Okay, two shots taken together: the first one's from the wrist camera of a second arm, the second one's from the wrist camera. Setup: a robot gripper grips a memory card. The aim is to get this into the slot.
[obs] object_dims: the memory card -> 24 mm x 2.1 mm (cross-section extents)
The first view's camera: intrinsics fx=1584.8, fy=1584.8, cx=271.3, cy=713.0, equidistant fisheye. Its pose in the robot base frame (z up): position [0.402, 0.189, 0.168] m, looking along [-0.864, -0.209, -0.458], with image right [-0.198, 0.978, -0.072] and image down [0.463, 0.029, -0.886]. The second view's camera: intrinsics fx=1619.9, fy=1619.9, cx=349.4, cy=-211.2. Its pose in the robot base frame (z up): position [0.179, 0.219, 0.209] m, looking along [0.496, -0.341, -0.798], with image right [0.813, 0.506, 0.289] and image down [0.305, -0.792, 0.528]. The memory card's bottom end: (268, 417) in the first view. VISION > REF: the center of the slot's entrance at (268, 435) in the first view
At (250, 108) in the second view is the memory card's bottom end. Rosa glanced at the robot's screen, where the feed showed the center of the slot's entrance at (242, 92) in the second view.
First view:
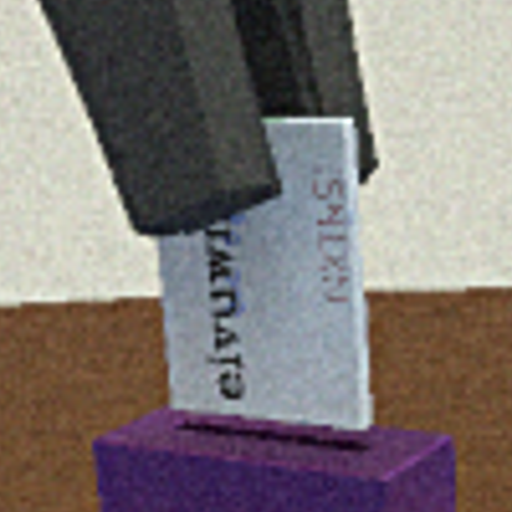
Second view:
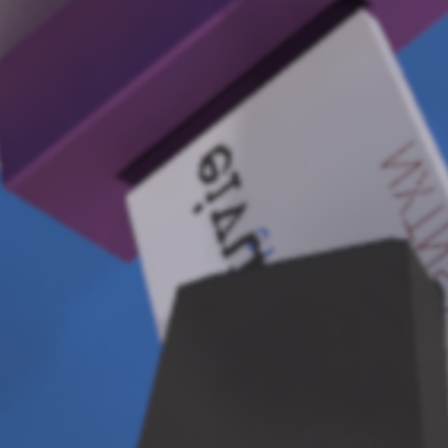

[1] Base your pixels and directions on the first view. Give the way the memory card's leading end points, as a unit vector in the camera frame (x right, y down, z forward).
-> [0.07, 0.89, 0.46]
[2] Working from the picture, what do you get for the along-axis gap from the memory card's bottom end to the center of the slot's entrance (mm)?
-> 2.1
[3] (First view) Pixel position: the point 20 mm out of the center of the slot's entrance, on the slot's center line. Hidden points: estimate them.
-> (254, 253)
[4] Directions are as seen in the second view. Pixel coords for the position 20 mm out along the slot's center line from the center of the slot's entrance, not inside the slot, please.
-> (310, 289)
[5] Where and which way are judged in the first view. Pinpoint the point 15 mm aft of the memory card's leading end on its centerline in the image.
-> (258, 280)
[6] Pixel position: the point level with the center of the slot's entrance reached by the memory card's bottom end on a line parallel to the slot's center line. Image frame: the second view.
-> (244, 90)
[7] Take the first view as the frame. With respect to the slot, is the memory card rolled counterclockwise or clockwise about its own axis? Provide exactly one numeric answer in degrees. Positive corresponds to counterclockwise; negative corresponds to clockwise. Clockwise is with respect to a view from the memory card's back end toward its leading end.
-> 0
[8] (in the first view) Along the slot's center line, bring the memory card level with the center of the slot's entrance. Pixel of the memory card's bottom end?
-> (270, 435)
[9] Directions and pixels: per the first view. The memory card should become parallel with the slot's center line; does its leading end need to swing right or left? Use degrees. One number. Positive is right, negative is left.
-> 0
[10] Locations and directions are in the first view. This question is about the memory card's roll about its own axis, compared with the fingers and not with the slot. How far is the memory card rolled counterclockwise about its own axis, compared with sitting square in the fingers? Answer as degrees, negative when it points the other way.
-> 15
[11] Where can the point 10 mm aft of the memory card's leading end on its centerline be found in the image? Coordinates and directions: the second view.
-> (283, 203)
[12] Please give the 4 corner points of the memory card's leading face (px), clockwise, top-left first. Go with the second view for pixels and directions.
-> (125, 194), (361, 7), (377, 21), (143, 206)
